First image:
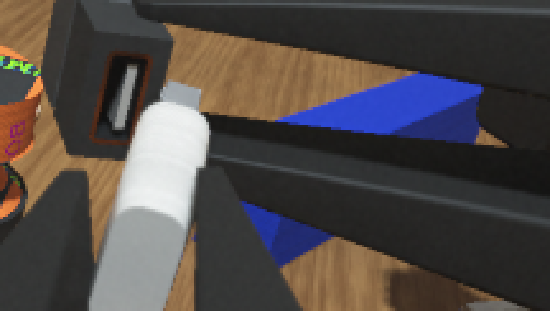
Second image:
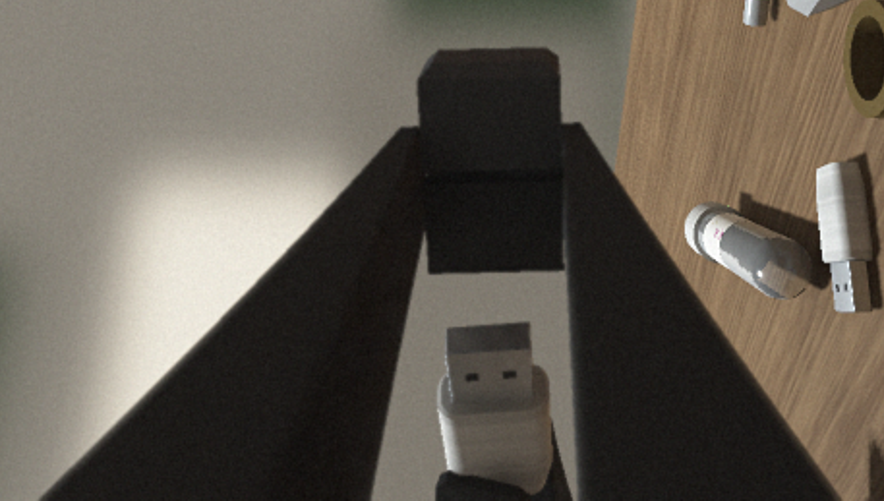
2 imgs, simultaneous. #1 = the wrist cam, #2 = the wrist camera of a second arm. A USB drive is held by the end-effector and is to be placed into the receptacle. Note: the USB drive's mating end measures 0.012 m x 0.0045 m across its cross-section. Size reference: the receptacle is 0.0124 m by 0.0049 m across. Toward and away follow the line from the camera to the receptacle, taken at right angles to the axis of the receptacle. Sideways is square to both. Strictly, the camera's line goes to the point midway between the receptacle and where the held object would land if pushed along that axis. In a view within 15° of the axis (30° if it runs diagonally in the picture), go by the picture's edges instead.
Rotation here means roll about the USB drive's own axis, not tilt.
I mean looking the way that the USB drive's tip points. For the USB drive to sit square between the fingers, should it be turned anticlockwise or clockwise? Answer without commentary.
anticlockwise
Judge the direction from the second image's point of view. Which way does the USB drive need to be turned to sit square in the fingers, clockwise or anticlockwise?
clockwise
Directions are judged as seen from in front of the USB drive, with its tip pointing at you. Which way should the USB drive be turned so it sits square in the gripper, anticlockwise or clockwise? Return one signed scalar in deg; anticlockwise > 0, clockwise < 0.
-18
